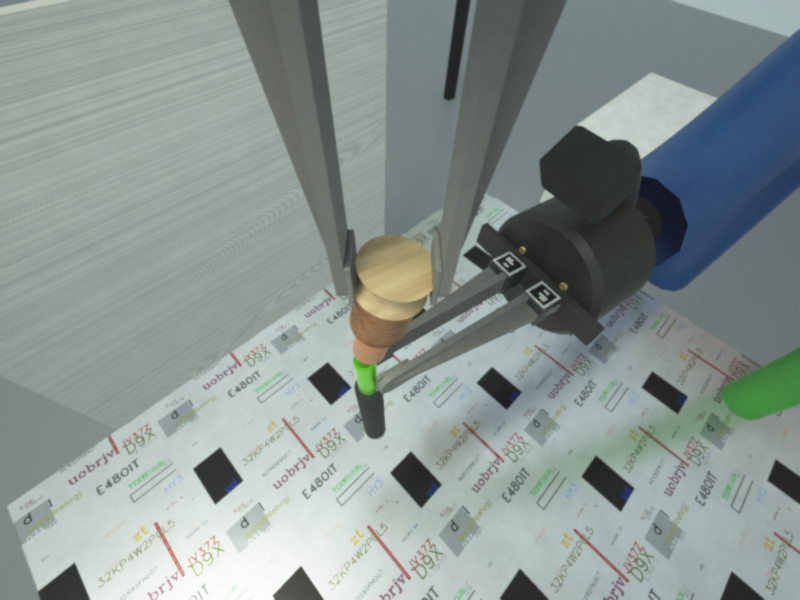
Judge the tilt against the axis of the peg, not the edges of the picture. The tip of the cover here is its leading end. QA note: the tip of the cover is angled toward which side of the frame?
Left
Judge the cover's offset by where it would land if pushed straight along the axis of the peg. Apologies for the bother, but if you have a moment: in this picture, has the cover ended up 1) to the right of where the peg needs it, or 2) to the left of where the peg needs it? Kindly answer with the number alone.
1
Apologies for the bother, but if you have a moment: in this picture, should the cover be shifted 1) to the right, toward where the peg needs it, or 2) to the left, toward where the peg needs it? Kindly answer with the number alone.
2
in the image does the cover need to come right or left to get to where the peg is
left
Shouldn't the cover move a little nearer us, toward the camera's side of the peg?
Yes
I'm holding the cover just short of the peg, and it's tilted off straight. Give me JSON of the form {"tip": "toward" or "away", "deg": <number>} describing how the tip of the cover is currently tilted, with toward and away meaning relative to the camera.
{"tip": "away", "deg": 2}
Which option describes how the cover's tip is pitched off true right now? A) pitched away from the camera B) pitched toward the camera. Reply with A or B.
A
